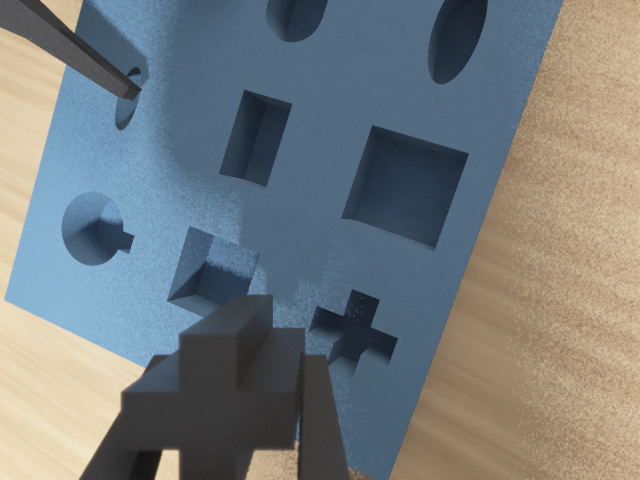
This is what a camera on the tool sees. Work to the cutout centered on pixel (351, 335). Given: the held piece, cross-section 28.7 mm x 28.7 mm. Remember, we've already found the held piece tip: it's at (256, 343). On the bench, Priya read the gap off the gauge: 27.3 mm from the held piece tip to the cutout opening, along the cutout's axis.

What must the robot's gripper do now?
Tilt the held piece's tail end 17° to the left, pivoting on its tip. Turn it 19° clockwise, as seen from its tail end. Shift the held piece 22.1 mm to the right and 1.4 mm toward the bottom of the picture. Then push it straight in.
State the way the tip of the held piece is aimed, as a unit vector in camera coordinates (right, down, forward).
[0.00, 0.01, 1.00]
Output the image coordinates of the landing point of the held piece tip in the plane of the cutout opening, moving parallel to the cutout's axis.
(288, 327)
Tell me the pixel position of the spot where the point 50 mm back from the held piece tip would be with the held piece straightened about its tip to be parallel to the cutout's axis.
(157, 393)
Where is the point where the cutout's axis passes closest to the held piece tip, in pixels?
(329, 353)
